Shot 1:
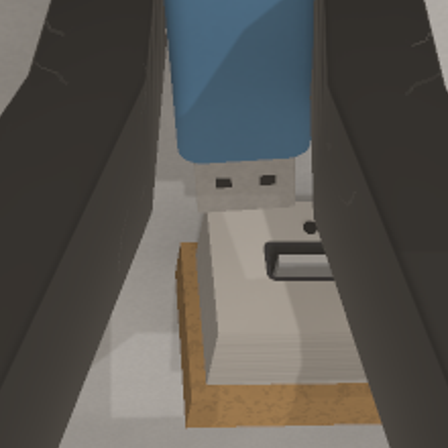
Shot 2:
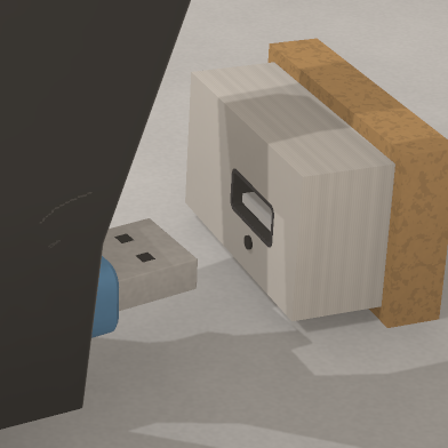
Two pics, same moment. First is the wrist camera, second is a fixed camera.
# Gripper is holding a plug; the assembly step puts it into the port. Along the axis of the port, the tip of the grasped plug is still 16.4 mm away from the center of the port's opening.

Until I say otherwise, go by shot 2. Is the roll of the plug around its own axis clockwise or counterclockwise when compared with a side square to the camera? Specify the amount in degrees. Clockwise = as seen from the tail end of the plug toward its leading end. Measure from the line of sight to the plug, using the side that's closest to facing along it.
34° clockwise
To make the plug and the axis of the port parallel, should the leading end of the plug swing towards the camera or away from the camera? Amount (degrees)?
7° towards
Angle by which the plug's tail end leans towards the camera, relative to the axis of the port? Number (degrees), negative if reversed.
+7
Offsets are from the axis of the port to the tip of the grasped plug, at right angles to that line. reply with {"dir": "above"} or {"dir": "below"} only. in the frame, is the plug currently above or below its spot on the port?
{"dir": "below"}
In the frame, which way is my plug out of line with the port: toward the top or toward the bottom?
bottom
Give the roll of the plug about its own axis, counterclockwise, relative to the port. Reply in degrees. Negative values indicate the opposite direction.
-2
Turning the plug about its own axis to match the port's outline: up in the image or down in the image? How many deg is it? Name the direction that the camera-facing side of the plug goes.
2° up
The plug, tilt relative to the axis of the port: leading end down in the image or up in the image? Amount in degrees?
6° up
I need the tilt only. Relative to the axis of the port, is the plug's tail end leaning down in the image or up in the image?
down
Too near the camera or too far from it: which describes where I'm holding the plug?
Too near the camera.
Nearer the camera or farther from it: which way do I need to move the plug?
Farther from it.
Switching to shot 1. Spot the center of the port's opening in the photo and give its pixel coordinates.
(315, 260)
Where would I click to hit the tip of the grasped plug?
(245, 196)
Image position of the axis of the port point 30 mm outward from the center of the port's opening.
(360, 116)
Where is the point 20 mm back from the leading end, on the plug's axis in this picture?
(241, 85)
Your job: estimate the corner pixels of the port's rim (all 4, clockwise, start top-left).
(267, 245), (357, 245), (363, 276), (271, 276)
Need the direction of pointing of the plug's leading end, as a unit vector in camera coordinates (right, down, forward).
[0.03, 0.72, 0.69]
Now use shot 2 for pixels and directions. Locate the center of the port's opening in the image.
(251, 207)
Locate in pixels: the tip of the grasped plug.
(173, 252)
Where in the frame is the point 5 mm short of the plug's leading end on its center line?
(139, 262)
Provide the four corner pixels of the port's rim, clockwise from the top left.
(234, 171), (272, 210), (270, 244), (232, 204)
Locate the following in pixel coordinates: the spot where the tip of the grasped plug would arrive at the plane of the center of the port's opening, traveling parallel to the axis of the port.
(290, 234)
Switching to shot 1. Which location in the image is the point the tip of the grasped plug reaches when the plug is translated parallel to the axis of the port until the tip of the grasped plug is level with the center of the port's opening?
(228, 271)
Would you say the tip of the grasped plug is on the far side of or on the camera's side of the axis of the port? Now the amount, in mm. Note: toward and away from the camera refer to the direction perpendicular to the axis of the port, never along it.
5.6 mm to the camera's side
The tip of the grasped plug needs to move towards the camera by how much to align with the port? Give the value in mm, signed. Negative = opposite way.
-5.6
